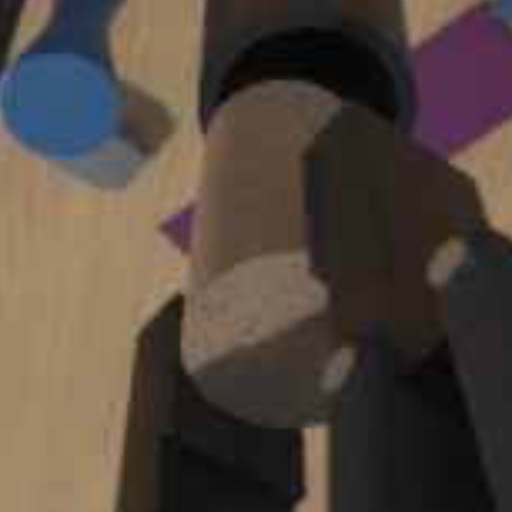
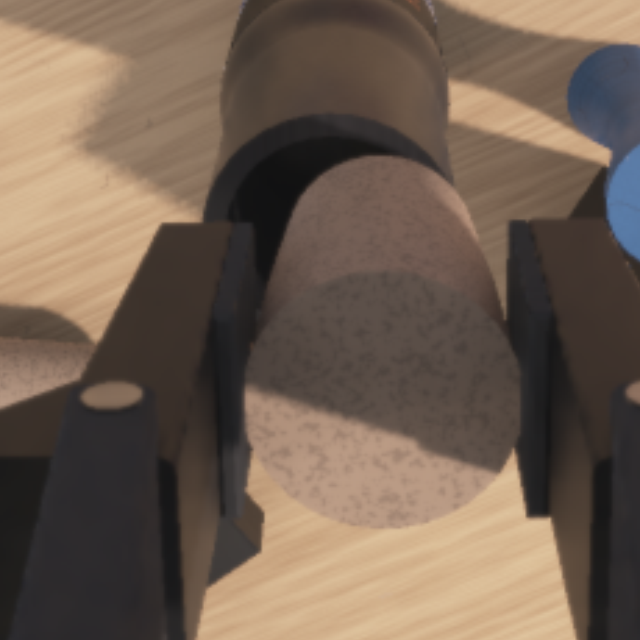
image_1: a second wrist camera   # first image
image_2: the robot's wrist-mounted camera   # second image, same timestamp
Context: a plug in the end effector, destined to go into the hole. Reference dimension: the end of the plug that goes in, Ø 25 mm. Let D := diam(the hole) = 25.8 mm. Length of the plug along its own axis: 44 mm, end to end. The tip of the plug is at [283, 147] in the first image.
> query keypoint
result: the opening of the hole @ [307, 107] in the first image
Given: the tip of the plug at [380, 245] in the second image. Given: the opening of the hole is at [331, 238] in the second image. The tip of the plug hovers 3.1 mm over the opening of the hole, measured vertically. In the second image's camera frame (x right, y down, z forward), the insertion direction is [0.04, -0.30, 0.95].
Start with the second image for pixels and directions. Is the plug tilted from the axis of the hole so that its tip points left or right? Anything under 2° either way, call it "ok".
ok
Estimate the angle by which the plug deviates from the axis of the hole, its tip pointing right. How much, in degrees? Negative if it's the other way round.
1
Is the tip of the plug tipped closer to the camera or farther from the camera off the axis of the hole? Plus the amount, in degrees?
1° farther
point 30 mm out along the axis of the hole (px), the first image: [311, 229]
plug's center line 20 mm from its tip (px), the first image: [287, 228]
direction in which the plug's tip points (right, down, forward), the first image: [0.00, -0.52, 0.85]
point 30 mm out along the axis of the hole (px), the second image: [328, 340]
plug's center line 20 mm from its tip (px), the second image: [381, 308]
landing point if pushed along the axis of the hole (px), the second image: [379, 236]
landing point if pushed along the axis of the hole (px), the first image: [283, 136]
